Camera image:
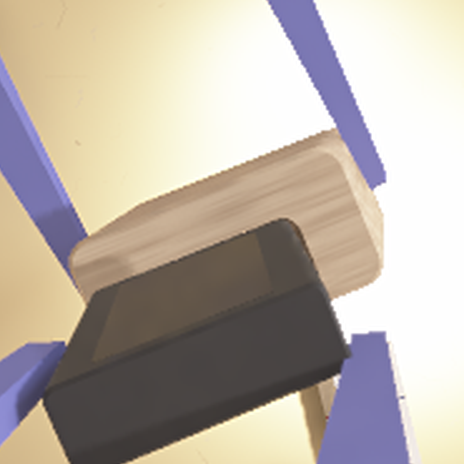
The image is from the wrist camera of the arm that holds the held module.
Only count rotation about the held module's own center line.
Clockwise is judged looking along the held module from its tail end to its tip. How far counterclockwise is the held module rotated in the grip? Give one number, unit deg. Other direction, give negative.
+18
